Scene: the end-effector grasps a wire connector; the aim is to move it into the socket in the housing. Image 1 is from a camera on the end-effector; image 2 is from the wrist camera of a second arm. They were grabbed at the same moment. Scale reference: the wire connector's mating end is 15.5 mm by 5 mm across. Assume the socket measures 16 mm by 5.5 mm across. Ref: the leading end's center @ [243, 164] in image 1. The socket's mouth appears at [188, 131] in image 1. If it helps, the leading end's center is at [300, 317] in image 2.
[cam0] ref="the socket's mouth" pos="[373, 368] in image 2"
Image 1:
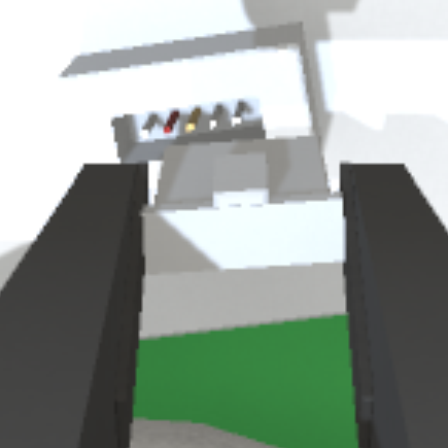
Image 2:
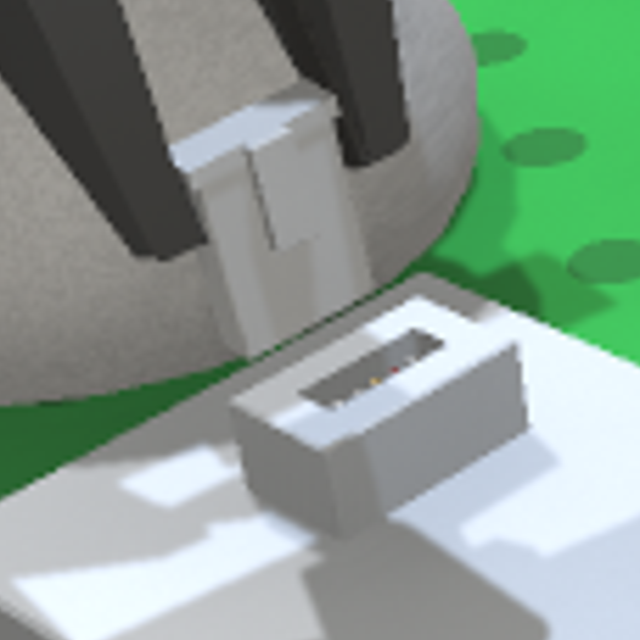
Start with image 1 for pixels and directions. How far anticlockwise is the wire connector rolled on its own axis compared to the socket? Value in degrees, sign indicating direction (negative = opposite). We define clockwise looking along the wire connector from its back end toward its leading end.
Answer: -5
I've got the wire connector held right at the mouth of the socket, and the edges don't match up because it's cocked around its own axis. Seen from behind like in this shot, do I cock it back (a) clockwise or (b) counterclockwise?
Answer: b
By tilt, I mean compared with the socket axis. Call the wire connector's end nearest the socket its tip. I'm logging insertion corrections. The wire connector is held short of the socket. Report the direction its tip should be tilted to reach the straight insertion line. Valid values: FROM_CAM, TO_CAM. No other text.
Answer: TO_CAM
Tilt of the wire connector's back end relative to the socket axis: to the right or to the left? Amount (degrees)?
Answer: Right, 4°
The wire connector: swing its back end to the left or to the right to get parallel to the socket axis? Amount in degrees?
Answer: Left, 4°
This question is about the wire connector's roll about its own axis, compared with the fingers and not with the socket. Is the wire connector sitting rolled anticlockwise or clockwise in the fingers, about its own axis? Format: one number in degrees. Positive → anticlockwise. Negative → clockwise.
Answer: 4
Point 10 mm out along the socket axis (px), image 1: [176, 159]
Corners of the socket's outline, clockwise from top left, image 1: [110, 117], [259, 95], [267, 145], [119, 166]
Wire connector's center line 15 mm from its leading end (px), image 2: [264, 188]
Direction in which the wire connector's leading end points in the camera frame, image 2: [0.13, 0.75, 0.65]
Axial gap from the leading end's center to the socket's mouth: 8.3 mm
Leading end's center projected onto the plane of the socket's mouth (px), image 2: [314, 388]
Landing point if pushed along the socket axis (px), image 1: [249, 140]
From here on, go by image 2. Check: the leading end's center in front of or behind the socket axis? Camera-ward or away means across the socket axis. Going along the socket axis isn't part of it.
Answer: In front
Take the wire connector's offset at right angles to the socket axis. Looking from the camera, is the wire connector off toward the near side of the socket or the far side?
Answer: Near side
